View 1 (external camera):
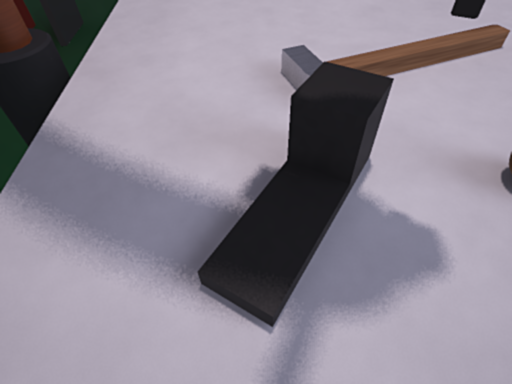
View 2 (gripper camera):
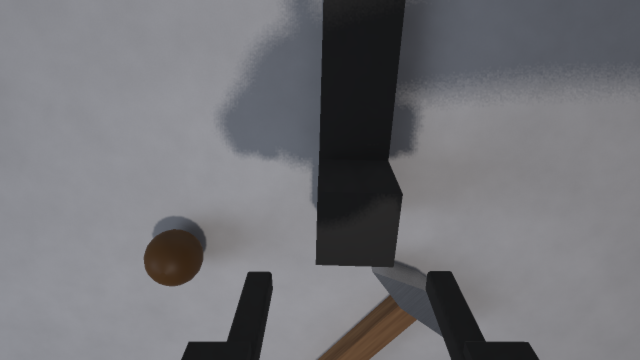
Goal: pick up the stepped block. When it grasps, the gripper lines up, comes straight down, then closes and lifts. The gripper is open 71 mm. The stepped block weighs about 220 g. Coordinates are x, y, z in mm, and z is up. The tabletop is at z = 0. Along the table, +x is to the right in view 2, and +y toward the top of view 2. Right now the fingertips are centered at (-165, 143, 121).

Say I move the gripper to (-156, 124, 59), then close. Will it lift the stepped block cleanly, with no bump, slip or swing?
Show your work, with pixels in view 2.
Open fingertips: (300, 241) and (412, 241)
Their height above the table: 59 mm
Way in: clear.
The fingers overlap it by 9 mm from their tips.
Width at the pads: 48 mm
Once gripped, the pads press on it head-on.
Weight: about 220 g
Center of mass: (354, 167), 38 mm horizontally from the middle of where it's gripped
The pads can hold that.
Answer: Yes.

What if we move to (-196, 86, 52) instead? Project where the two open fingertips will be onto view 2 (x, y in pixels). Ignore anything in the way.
(245, 282) and (347, 282)

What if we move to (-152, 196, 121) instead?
(298, 174) and (472, 173)

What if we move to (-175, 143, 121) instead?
(251, 280) and (404, 280)

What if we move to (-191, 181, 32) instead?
(246, 143) and (357, 142)
